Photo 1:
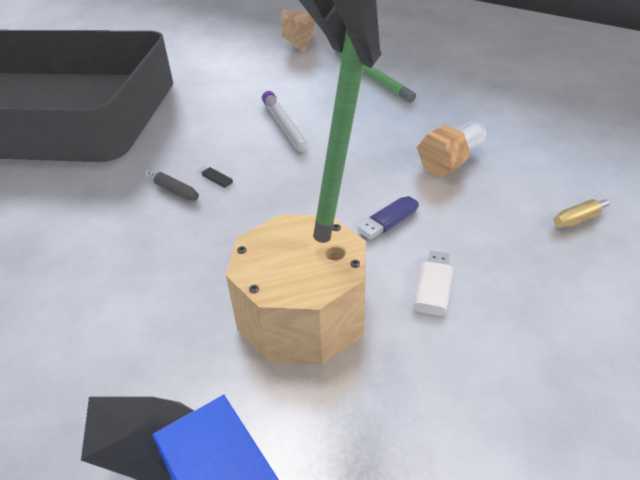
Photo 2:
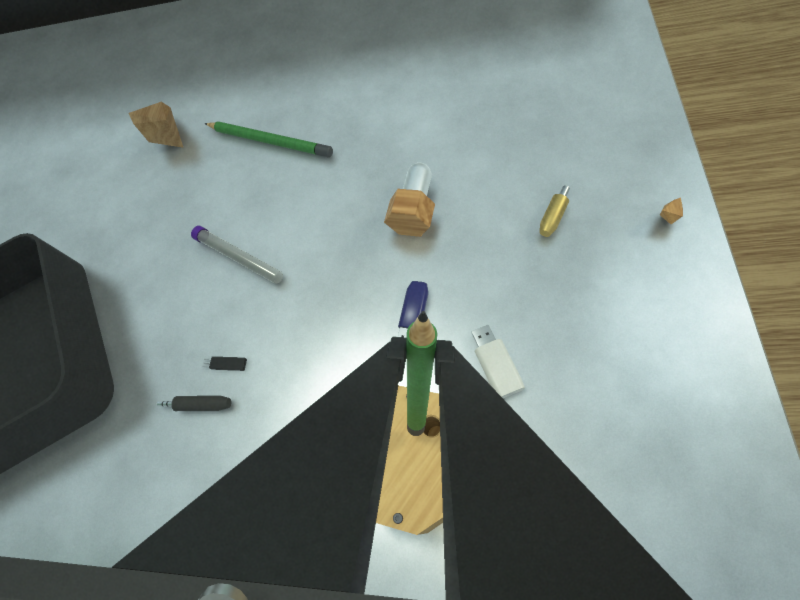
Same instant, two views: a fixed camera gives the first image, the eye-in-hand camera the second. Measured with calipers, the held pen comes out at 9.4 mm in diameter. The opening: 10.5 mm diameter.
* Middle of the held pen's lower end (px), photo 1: (321,237)
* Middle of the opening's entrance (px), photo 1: (335,252)
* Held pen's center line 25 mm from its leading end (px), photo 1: (328,201)
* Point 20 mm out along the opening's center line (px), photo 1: (334,223)
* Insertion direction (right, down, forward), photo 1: [0.05, 0.75, 0.65]
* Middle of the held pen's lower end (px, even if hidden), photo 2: (415,427)
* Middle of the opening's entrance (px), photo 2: (431,426)
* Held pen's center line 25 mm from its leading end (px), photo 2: (416,414)
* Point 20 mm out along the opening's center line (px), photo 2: (426,419)
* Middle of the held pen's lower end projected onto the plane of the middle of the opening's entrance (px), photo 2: (418,430)
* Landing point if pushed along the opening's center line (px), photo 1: (322,249)
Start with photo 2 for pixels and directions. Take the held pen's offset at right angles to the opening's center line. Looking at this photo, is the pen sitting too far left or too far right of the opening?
It's sitting too far left.
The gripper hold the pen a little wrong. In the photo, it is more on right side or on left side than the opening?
Left side
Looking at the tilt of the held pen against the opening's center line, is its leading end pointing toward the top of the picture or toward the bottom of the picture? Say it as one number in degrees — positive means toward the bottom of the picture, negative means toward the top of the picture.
4
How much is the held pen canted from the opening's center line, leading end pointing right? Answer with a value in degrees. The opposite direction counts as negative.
-9
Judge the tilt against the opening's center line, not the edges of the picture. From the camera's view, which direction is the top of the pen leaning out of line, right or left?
Right
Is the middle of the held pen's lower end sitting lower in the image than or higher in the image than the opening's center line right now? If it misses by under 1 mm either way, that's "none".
Lower
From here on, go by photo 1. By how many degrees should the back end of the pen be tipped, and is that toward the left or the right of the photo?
9°, toward the left.
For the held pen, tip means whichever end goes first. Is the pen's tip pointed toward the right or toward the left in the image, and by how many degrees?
Toward the left, 9°
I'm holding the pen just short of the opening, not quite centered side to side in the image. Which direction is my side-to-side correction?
Rightward.
